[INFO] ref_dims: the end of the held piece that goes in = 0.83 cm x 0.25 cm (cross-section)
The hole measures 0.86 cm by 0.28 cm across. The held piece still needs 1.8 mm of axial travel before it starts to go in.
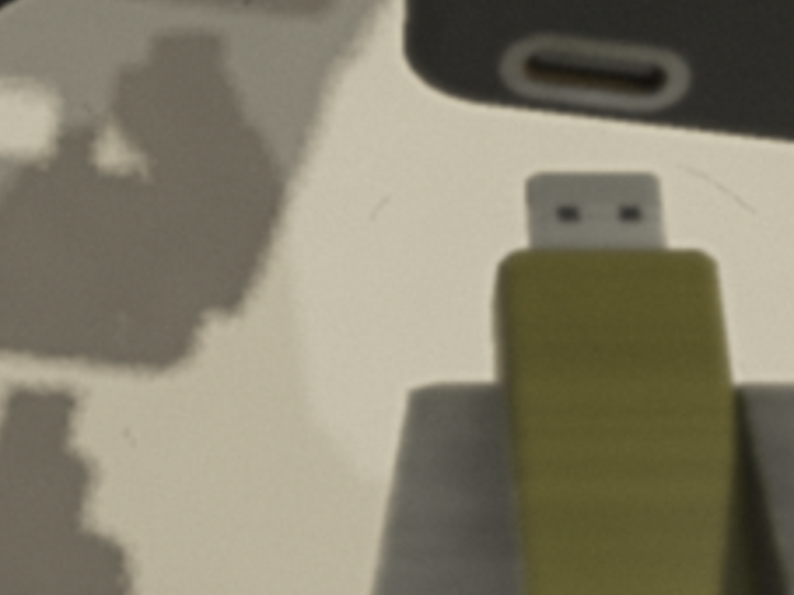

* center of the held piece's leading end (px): (592, 180)
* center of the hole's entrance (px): (595, 73)
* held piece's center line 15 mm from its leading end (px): (611, 399)
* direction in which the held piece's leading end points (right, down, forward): [0.00, -0.88, 0.48]
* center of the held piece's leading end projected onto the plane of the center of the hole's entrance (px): (591, 157)
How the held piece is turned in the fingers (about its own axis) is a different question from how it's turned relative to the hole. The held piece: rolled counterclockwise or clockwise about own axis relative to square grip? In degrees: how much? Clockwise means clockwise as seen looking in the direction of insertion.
0°
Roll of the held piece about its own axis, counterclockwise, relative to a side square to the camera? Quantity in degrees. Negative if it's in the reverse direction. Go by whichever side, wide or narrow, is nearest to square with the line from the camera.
-11
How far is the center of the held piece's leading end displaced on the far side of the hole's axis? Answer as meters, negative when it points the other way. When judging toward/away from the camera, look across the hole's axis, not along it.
+0.0074
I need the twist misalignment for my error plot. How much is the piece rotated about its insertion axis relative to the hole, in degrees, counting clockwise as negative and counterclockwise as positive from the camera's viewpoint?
6°
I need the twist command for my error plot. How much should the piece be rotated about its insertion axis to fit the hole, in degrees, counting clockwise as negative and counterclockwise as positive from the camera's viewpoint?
-6°
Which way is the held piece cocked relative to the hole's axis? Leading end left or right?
left
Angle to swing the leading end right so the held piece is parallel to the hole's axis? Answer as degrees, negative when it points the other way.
+3
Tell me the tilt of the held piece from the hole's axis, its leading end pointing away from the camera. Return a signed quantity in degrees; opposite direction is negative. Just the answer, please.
-5
